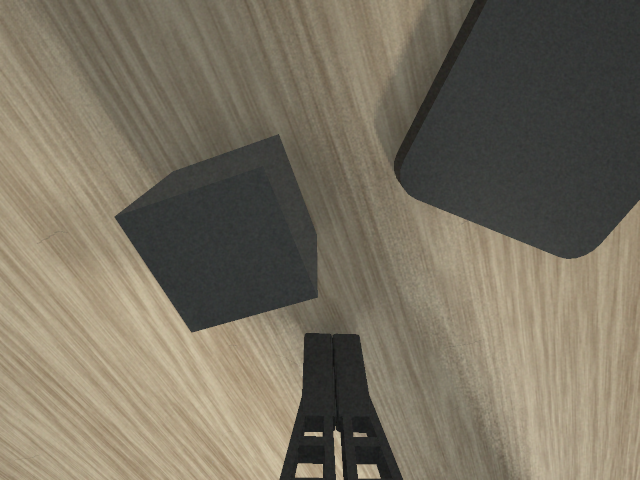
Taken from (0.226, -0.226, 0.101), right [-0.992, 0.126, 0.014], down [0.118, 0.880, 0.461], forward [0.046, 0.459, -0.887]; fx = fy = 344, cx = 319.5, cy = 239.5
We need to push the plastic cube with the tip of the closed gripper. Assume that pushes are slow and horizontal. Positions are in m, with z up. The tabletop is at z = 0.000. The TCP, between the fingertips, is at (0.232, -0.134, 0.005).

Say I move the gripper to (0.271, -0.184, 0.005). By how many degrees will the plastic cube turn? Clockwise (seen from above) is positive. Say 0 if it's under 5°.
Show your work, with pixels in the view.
The push goes from (331, 341) to (187, 232).
In the view, it goes mostly left.
The center of mass is at (237, 227). Projected to the push's height, it's at (245, 211).
The push's line passes below the center of mass.
Pushing left, below the center of mass, turns it clockwise.
Answer: 44
